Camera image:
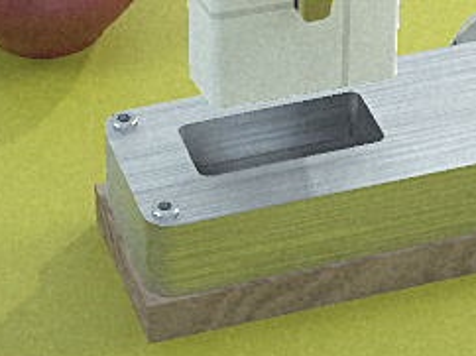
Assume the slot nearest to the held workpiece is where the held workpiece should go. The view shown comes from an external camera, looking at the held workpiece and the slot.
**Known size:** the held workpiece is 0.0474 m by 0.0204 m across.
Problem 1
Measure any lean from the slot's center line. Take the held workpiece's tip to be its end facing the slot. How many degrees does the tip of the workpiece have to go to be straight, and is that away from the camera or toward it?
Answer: 10.1°, away from the camera
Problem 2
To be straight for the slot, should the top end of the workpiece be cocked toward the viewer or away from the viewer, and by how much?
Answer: Toward the viewer, 10.1°
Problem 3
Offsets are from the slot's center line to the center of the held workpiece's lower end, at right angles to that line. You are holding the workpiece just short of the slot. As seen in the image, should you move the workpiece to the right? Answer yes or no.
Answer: No
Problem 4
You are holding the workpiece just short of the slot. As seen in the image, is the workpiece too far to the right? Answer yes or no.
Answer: Yes
